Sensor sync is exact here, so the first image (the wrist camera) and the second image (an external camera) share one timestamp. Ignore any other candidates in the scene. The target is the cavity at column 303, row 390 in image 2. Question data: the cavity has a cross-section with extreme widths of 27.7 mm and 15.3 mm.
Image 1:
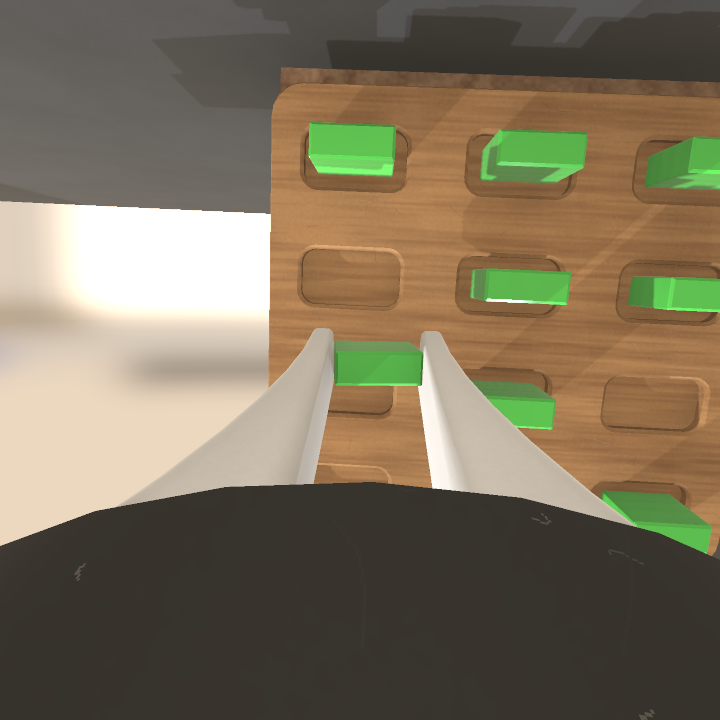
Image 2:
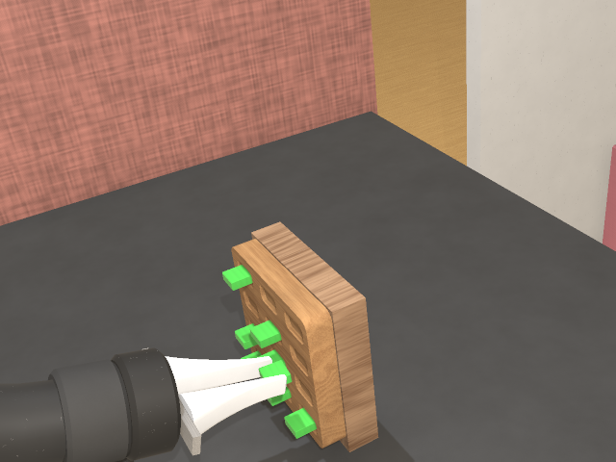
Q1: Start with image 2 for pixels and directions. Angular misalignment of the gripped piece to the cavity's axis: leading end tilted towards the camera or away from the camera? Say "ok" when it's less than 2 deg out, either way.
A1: Towards
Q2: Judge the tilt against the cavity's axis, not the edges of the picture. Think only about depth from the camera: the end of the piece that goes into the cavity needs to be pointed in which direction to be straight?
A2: Away from the camera
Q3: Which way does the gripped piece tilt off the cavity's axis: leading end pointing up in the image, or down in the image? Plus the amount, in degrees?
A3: 4 deg down
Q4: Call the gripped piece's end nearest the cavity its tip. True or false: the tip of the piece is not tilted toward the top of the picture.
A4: True
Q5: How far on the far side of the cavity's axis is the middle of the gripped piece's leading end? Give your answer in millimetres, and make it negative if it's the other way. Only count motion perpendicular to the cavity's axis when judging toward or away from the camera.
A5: -9
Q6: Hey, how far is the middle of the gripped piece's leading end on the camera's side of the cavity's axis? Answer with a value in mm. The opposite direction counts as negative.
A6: 9
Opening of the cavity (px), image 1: (350, 278)
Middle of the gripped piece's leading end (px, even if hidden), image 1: (371, 355)
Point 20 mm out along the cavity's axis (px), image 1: (345, 278)
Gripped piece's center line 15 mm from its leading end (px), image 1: (377, 365)
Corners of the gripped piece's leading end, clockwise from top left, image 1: (335, 342), (407, 343), (406, 368), (335, 367)
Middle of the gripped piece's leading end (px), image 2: (287, 370)
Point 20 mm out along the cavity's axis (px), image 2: (281, 400)
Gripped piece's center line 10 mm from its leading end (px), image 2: (275, 375)
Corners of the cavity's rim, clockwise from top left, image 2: (294, 373), (310, 393), (313, 407), (296, 387)
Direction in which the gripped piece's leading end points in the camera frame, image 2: [0.92, -0.29, 0.27]
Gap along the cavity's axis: 8 mm
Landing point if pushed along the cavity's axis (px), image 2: (296, 366)
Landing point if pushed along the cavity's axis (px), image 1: (371, 350)
